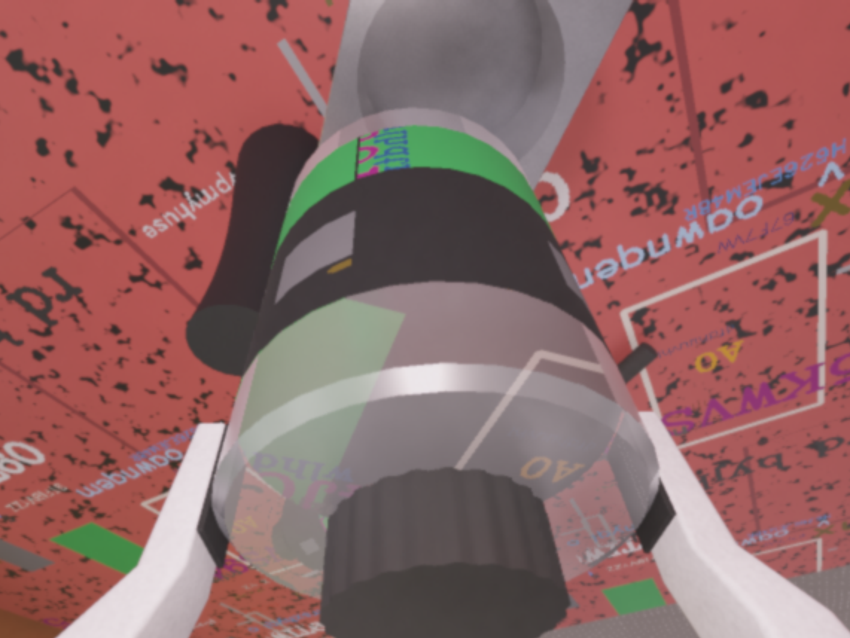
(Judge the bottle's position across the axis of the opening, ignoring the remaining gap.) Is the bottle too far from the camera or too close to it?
Too far from the camera, by 14.9 mm.
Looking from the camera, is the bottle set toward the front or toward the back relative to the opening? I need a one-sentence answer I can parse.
It is set toward the back.
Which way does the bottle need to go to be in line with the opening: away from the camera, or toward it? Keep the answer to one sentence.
It needs to go toward the camera.
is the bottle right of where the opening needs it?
no
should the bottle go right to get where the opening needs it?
yes
